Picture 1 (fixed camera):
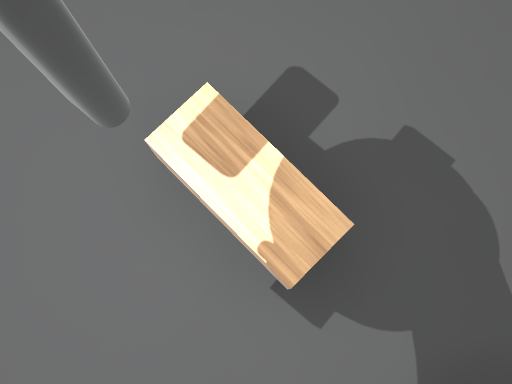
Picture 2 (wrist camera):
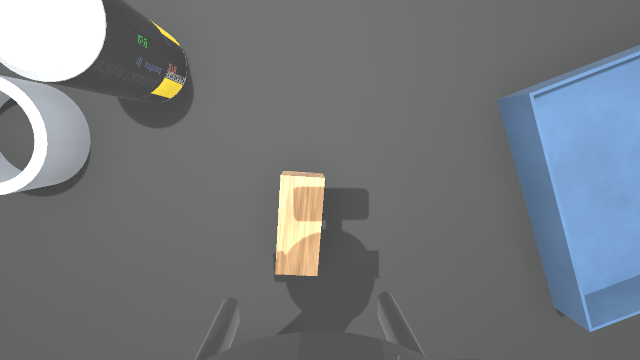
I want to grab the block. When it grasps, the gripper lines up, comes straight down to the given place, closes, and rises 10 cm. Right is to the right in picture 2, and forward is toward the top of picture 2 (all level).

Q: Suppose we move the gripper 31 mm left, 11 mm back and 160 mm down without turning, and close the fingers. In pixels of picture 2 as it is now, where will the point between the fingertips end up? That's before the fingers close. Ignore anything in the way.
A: (274, 225)

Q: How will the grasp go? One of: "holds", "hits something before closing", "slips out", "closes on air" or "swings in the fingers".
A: hits something before closing

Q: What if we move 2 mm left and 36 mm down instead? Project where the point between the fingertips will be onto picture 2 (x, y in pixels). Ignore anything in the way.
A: (303, 271)

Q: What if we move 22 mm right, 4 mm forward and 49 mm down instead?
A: (344, 254)

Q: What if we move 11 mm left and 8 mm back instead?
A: (283, 326)
